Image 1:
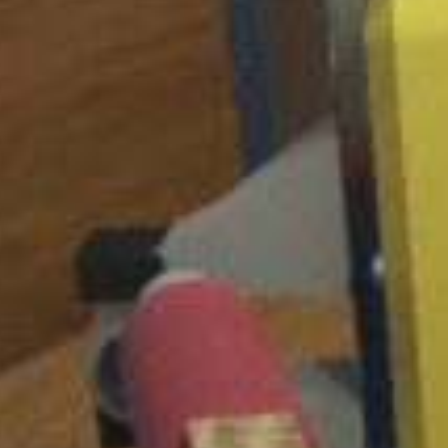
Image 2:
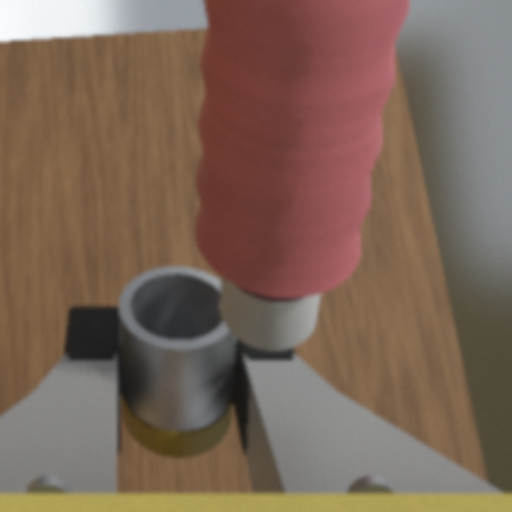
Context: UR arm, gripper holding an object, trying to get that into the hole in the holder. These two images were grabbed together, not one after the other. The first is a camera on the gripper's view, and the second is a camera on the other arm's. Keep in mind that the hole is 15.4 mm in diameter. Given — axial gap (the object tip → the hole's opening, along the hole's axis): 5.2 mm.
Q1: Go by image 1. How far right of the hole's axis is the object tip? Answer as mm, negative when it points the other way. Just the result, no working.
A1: +5.7
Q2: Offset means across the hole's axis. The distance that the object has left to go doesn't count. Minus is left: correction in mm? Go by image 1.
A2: -5.7 mm
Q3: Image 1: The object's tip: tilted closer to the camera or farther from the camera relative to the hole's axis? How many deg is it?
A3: 1° farther
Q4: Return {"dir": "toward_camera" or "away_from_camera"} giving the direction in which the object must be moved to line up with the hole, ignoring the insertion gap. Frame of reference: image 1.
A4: {"dir": "away_from_camera"}
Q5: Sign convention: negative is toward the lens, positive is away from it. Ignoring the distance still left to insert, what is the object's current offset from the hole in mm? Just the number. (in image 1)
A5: -13.7
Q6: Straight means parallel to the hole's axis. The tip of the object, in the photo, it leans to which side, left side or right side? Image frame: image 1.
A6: left
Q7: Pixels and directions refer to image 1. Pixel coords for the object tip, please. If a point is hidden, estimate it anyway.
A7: [178, 309]
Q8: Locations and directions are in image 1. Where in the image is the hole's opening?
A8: [141, 372]
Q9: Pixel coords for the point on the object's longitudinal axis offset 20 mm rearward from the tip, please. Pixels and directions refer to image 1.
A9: [195, 361]
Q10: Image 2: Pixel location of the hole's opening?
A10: [178, 305]
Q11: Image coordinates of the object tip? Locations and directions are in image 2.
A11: [267, 312]
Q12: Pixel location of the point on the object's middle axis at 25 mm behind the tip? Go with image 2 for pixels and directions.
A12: [281, 183]
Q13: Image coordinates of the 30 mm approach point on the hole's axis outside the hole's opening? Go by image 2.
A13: [180, 142]
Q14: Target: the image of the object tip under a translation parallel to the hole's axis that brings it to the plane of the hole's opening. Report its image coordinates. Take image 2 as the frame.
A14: [265, 339]
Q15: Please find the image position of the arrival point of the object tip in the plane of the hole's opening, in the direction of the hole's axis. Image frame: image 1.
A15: [178, 297]
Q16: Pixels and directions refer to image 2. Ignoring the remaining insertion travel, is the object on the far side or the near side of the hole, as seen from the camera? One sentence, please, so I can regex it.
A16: It is on the near side.
